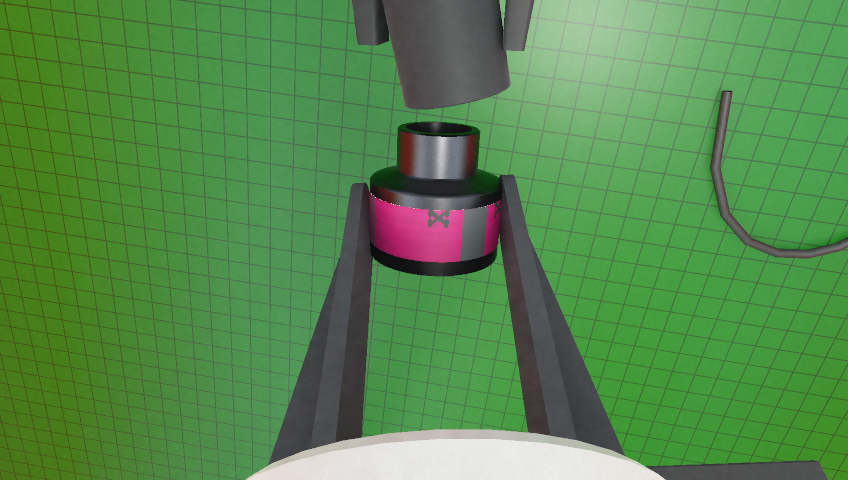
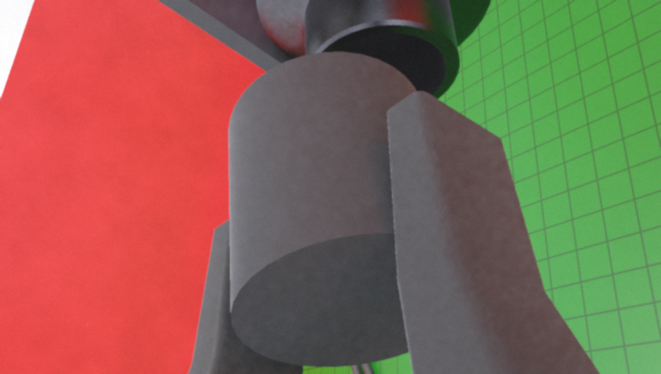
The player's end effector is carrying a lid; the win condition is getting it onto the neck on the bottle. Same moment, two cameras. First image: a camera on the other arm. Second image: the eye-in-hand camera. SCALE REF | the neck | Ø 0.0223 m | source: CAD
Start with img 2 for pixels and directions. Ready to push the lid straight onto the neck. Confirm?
Not yet. Tilt the lid's tail end 5° left and 13° away from the camera, pivoting on its leading end. Move the lid 8.5 mm right and 1.1 mm away from the camera. Then push it straight on.
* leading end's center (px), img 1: [457, 95]
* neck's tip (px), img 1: [438, 127]
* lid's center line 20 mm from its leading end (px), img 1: [442, 10]
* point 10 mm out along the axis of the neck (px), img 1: [440, 89]
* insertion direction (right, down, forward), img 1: [-0.04, 0.93, 0.35]
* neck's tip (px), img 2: [383, 77]
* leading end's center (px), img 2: [327, 131]
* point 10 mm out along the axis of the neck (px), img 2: [389, 134]
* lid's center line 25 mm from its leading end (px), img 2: [353, 286]
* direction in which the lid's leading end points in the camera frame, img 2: [-0.13, -0.75, 0.65]
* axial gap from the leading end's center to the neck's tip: 9.4 mm
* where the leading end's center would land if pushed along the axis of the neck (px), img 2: [324, 77]
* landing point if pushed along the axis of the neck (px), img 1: [455, 133]

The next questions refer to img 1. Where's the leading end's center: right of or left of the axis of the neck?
right
